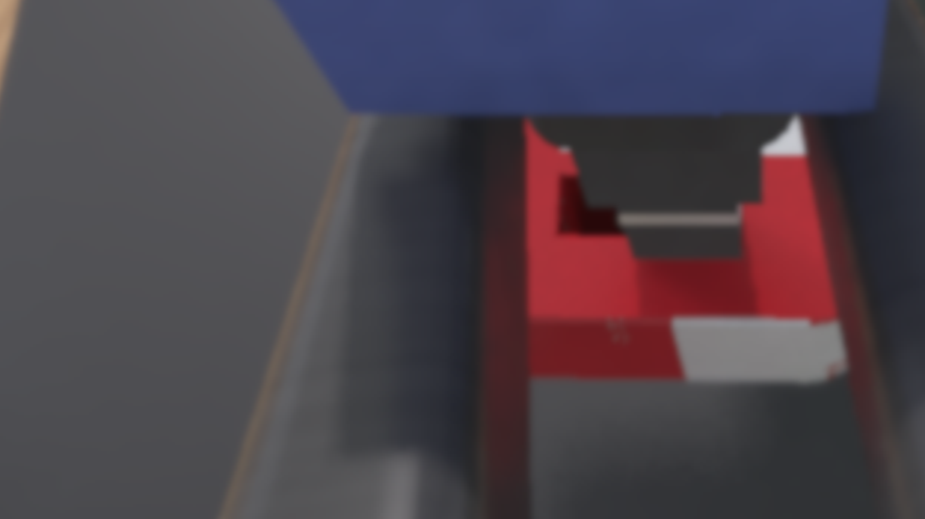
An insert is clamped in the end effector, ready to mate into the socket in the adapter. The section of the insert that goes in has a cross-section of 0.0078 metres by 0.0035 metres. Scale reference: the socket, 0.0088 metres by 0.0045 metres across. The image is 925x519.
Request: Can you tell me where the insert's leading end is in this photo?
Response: x=688, y=236
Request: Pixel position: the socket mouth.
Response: x=620, y=205
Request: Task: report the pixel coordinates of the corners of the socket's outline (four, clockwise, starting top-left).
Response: x=560, y=174, x=682, y=176, x=680, y=237, x=557, y=235
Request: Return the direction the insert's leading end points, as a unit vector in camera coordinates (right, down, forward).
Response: [-0.02, 0.34, 0.94]
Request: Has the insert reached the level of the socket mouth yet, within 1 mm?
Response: yes
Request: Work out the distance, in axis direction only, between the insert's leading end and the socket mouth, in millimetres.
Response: 0.1 mm
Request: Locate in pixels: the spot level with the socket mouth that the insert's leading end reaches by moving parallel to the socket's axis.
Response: x=688, y=236
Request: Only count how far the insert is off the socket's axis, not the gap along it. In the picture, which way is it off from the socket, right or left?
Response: right
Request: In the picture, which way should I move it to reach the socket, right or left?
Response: left
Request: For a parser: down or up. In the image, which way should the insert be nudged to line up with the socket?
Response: up
